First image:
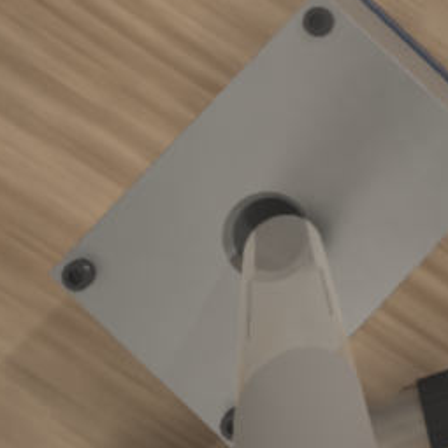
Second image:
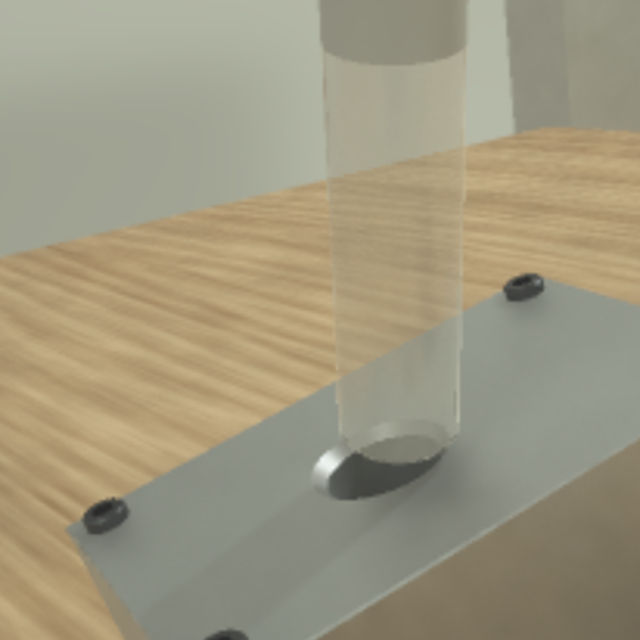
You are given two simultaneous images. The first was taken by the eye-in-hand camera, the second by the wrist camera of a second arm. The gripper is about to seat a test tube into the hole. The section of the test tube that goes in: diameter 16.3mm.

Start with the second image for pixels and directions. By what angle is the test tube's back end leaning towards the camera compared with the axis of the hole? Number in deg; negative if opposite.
11
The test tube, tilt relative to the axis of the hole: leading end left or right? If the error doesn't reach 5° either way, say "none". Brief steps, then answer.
Leading end at (398, 431)
50 mm back along its center line: (394, 71)
If it were straight, that would be at (268, 76)
The difference has a component of 115.7 px right
At about 8.64 px/mm, that's 115.7 / 8.64 = 13.4 mm
Its back end leans asin(13.4 / 50) = 16° that way, so its leading end points left
Answer: left
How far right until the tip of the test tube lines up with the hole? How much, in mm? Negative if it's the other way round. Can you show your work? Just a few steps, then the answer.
Leading end at (398, 431), hole at (380, 457)
Gap along the axis ≈ 4.5 mm
Pushed straight in, it lands at (409, 459)
Its miss has a component of 26.7 px right
Scale that way ≈ 7.22 px/mm
Offset = 26.7 / 7.22 = 3.7 mm
Answer: -3.7
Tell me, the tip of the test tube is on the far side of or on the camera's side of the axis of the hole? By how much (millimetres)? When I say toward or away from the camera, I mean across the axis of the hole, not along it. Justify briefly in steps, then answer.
The second image: leading end at (398, 431), hole at (380, 457)
The first image: leading end at (283, 250), hole at (267, 237)
Let g be the gap along the axis, d the offset away from the second image's camera, and s the offset to the right in the second image
s ≈ 3.7 mm
In the second image it looks 2.4 mm out along the axis: 0.89 g + 0.46 d - 0.01 s = 2.4
In the first image it looks 4.5 mm across the axis (right is positive): -0.94 d + 0.34 s = 4.5
Solving: g = 4.5 mm, d = -3.4 mm
Answer: 3.4 mm to the camera's side
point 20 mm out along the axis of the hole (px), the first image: (233, 273)
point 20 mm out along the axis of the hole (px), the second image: (332, 332)
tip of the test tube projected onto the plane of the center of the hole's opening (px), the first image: (289, 243)
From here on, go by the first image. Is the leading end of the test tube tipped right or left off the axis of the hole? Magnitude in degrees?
19° left
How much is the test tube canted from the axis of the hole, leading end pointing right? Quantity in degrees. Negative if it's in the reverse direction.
-19
